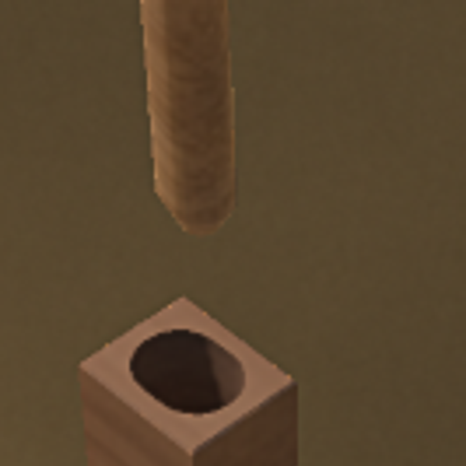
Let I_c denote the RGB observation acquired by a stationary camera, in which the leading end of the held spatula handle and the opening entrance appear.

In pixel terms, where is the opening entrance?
[187, 371]

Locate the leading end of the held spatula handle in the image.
[197, 217]

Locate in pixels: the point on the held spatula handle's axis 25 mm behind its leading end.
[187, 57]

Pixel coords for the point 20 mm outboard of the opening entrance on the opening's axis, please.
[182, 249]

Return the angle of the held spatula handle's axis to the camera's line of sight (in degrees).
48°

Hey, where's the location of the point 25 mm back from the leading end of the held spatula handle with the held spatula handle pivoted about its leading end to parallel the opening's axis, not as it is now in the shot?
[192, 57]

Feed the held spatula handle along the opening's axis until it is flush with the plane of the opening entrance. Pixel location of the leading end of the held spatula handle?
[198, 234]

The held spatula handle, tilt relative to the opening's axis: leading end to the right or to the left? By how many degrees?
right, 1°

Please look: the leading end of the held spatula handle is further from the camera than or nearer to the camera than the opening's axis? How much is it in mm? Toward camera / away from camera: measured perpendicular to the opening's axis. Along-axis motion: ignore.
further, 24 mm

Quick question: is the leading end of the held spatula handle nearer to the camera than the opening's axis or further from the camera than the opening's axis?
further

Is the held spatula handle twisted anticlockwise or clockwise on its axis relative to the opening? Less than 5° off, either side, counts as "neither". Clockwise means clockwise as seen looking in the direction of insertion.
clockwise

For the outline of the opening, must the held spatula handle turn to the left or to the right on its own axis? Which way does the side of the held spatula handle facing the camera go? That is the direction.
right
